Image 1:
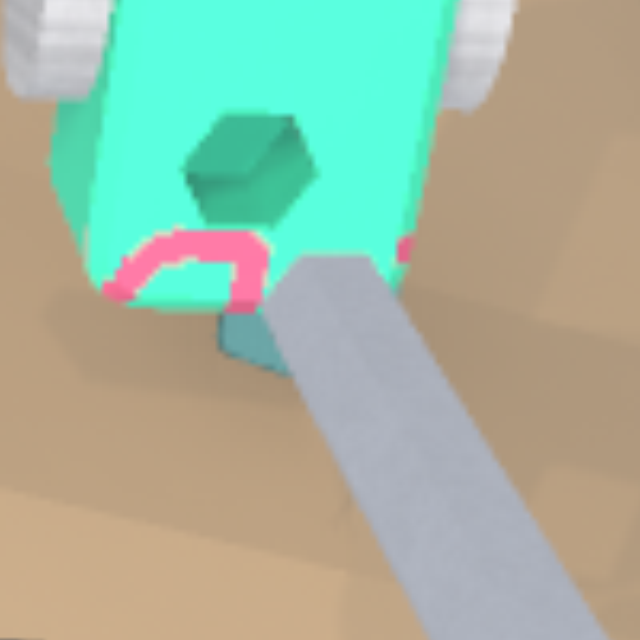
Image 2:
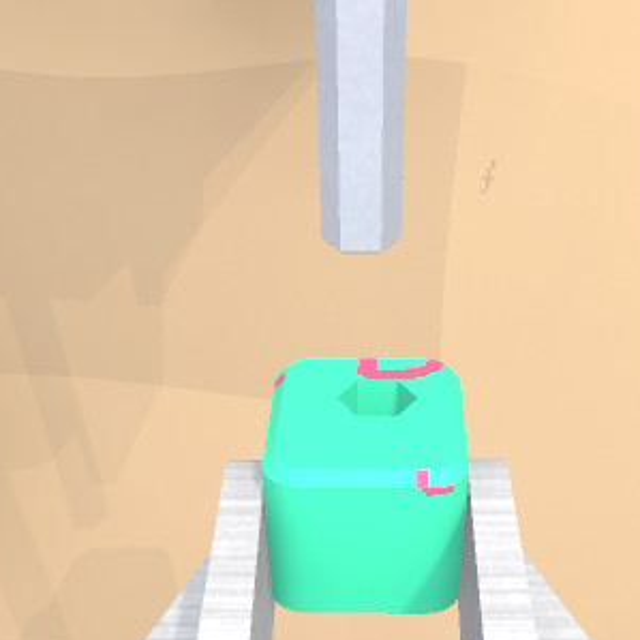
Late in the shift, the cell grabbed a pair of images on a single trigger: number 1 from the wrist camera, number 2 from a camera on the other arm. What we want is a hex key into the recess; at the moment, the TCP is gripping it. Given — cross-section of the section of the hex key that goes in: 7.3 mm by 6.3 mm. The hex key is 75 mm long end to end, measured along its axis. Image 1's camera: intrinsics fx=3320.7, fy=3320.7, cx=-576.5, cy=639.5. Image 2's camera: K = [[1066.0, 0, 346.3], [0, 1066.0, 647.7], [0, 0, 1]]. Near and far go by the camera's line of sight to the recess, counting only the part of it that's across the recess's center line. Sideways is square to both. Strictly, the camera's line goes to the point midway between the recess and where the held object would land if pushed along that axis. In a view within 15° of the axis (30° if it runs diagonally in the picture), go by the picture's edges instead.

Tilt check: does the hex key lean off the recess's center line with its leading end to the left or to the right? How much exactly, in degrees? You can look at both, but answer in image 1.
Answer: 0°
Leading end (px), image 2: x=361, y=242
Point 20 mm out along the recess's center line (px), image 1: x=323, y=303
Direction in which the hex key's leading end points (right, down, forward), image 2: [0.01, 0.74, 0.67]
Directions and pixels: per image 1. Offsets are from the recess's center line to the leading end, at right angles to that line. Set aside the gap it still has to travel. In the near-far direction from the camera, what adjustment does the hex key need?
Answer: Move it nearer the camera.
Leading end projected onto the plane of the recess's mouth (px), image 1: x=270, y=208
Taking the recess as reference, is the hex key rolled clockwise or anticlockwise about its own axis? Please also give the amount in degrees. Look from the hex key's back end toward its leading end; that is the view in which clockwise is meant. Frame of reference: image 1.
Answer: 0°
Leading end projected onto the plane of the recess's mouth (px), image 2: x=361, y=386
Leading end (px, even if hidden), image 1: x=323, y=304
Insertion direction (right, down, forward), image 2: [0.01, 0.74, 0.67]
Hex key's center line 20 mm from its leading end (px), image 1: x=412, y=459
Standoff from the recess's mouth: 15 mm
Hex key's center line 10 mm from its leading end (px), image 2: x=361, y=124
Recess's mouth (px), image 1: x=249, y=170
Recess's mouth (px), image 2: x=377, y=397
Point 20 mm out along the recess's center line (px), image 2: x=379, y=189
